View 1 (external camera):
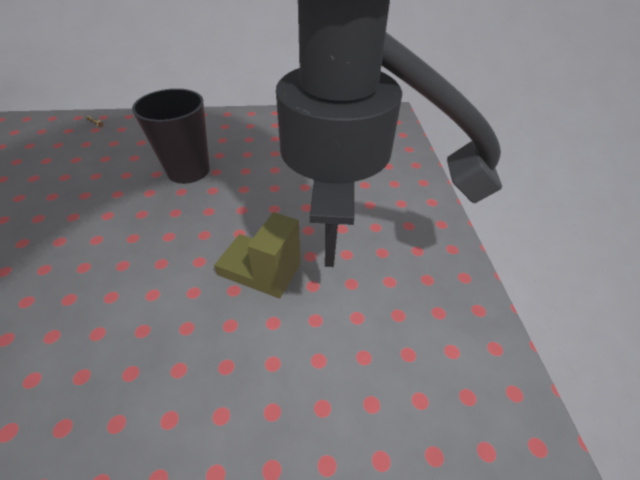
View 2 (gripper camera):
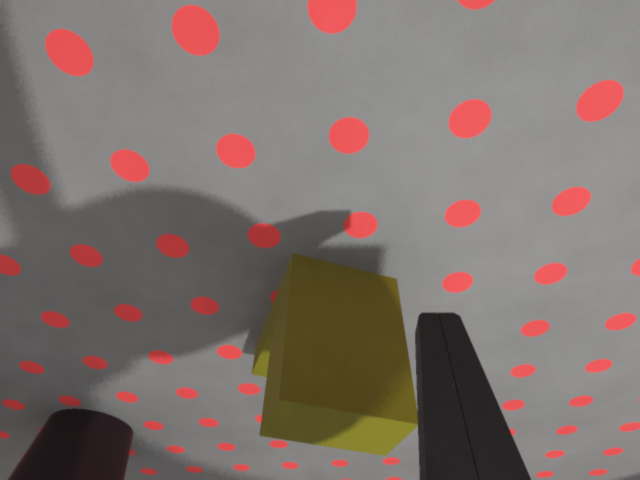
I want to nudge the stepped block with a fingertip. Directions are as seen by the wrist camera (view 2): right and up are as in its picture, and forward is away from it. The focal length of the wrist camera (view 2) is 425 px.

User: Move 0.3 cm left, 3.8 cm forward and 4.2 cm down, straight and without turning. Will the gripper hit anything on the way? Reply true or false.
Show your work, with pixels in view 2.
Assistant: Path of the gripper's tip: [435, 320] to [398, 418]
Height above the table: 5.8 cm to 5.8 cm
After 4.0 cm, a finger hits the stepped block at [391, 420].
Answer: true

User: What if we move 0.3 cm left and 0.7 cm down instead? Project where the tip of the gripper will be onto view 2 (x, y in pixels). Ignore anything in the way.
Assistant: [423, 347]

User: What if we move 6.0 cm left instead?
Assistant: [212, 320]

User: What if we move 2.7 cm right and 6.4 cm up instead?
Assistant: [536, 79]
